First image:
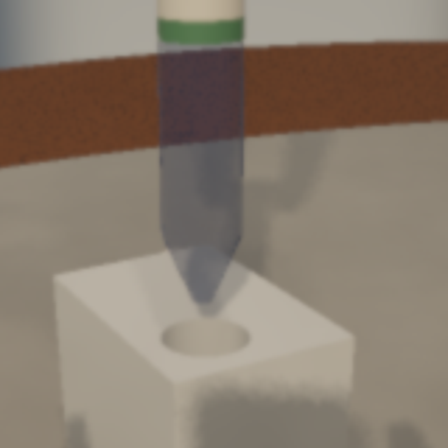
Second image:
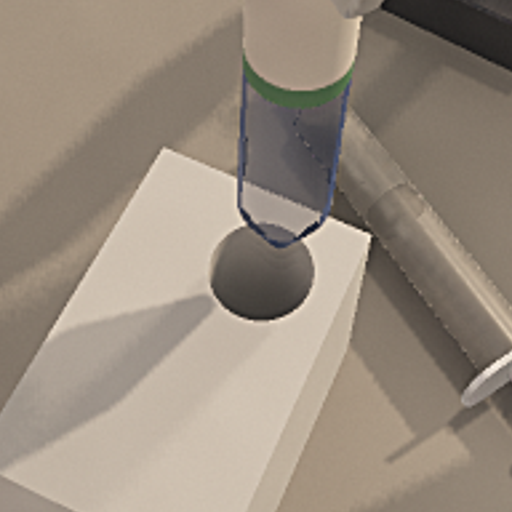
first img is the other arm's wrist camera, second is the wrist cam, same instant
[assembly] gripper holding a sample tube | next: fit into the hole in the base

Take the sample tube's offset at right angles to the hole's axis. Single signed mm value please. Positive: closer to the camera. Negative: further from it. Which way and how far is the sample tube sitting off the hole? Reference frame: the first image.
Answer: 3
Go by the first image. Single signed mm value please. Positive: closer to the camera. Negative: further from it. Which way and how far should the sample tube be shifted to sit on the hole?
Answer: -3
